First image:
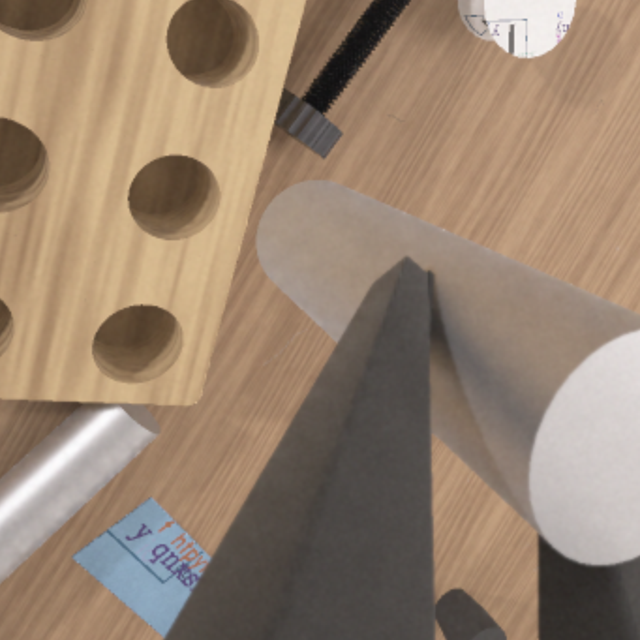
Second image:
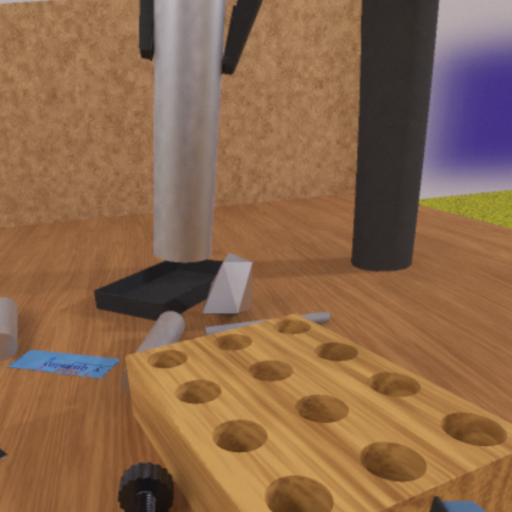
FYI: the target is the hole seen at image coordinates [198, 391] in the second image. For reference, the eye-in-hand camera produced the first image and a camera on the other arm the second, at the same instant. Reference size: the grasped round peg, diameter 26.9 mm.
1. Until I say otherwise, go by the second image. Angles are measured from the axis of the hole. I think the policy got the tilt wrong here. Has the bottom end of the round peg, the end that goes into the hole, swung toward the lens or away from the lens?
away
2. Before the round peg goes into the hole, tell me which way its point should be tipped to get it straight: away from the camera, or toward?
Toward
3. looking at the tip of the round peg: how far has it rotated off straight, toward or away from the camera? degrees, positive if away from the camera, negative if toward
+3°
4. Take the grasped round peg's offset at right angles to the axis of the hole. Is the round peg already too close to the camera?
Yes
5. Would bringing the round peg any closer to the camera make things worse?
Yes
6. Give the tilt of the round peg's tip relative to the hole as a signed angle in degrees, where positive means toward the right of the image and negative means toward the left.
-6°
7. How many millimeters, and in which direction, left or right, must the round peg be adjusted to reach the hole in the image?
2.5 mm, right
